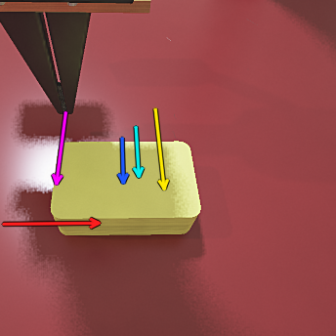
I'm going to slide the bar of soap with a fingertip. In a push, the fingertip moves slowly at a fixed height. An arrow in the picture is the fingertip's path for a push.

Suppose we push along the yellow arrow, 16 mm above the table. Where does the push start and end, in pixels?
From [155, 109] to [164, 188]

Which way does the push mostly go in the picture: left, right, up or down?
down

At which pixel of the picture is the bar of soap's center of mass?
[124, 187]

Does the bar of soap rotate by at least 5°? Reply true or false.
true
